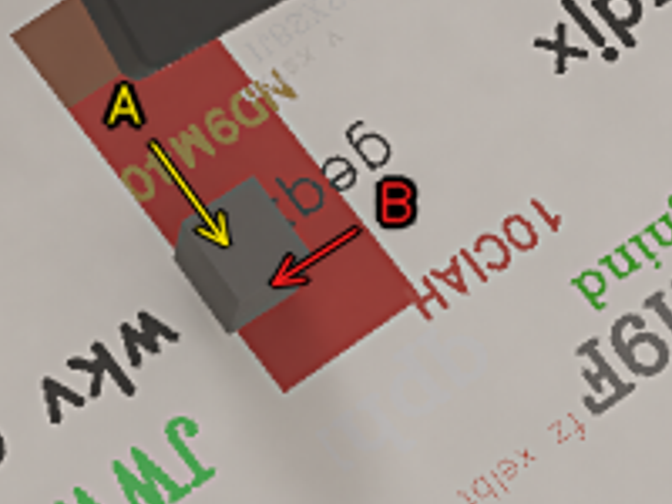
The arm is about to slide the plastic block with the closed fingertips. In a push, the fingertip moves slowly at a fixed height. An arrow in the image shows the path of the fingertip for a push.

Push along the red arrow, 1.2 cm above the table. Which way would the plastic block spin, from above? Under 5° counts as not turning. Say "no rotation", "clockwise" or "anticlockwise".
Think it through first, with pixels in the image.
The push goes from (355, 230) to (274, 283).
In the image, it goes mostly left.
The center of mass is at (240, 256). Projected to the push's height, it's at (238, 263).
The push's line passes below the center of mass.
Pushing left, below the center of mass, turns it clockwise.
Answer: clockwise
